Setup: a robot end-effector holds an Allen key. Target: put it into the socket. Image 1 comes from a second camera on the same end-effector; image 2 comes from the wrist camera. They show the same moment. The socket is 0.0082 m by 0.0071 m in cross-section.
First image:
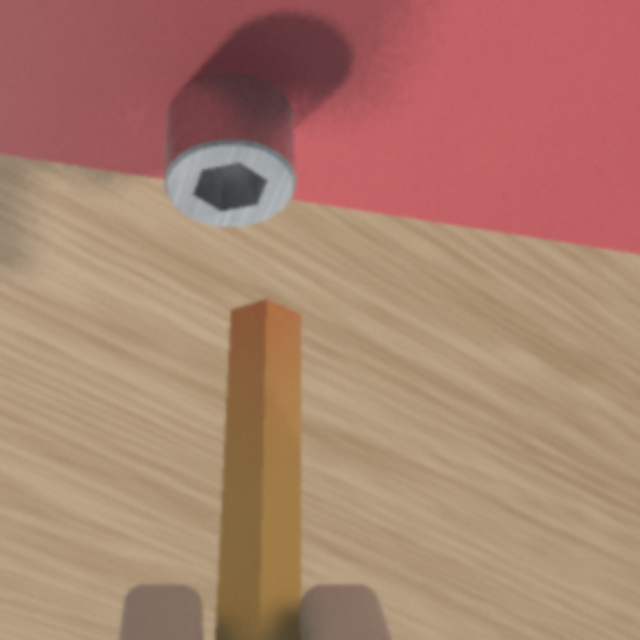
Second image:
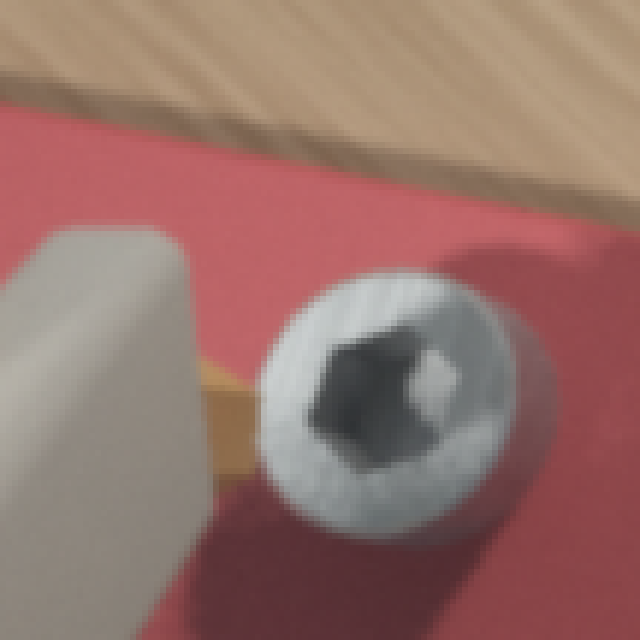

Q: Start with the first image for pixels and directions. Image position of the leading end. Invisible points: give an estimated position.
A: [264, 320]

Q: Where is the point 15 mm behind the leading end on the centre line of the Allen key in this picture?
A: [261, 461]

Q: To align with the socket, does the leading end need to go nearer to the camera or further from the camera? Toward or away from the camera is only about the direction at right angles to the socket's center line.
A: Further

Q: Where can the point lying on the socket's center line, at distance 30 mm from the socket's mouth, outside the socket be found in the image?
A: [231, 445]

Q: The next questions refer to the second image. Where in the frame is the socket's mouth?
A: [381, 399]

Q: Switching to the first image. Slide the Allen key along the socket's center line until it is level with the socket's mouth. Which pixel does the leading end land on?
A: [260, 166]

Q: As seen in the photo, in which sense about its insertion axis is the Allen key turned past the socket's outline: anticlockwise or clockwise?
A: anticlockwise

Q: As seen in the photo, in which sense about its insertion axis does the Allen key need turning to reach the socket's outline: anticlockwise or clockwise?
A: clockwise

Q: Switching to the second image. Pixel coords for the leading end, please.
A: [192, 435]

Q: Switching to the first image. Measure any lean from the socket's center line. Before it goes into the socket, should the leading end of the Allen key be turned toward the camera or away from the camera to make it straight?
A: toward

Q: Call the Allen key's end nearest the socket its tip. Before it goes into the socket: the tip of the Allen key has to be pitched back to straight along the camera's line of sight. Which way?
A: Toward the lens

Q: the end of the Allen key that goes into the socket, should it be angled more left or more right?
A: left

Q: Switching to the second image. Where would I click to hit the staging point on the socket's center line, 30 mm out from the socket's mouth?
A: [185, 331]

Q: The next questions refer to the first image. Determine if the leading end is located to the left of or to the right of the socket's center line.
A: Right

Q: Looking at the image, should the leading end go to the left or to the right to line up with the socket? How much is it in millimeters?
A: 3 mm left

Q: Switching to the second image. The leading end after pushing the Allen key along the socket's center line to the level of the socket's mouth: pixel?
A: [317, 468]

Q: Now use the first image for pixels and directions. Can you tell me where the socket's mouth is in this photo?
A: [230, 187]
